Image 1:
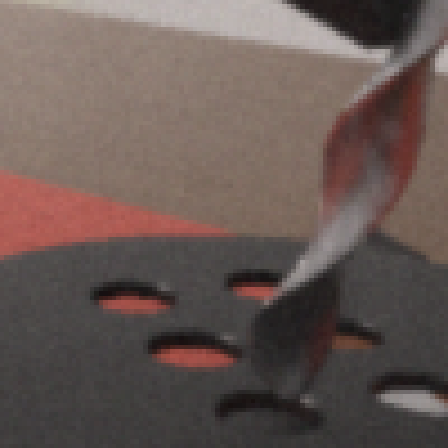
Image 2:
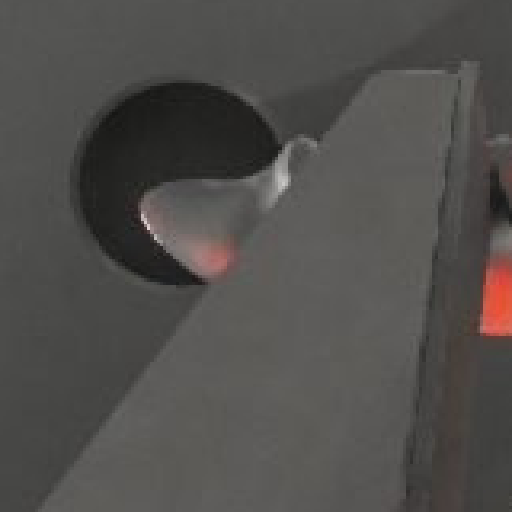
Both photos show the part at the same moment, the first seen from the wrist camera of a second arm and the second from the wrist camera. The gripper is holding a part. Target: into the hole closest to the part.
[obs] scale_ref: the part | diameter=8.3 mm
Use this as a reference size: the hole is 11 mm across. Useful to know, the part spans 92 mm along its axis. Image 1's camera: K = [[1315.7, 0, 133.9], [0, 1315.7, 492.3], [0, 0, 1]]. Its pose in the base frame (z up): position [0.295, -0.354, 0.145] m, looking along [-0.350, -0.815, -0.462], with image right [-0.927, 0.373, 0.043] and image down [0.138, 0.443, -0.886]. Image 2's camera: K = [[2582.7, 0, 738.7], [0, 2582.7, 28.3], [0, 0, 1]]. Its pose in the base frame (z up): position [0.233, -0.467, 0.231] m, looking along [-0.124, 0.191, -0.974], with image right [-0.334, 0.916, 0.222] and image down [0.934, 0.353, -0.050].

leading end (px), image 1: x=273, y=375
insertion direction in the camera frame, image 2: [-0.22, 0.05, 0.97]
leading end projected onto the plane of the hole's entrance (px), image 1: x=269, y=420
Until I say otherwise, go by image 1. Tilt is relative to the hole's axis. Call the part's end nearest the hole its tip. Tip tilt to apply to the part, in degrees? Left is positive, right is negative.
-15°
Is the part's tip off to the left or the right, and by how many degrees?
The left, 15°
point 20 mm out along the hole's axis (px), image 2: x=189, y=187
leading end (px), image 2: x=214, y=216
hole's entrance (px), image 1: x=269, y=411
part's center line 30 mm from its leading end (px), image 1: x=389, y=108
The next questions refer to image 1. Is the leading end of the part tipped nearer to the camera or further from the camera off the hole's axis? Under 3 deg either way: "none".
further
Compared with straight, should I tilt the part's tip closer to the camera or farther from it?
Closer to the camera.
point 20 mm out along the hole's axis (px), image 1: x=288, y=223
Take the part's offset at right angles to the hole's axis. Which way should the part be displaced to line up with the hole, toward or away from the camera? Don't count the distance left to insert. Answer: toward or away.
away
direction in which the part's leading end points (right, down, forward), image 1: [-0.26, 0.71, 0.66]
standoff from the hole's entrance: 5.0 mm
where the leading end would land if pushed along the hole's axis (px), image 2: x=212, y=214
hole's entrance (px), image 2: x=184, y=183
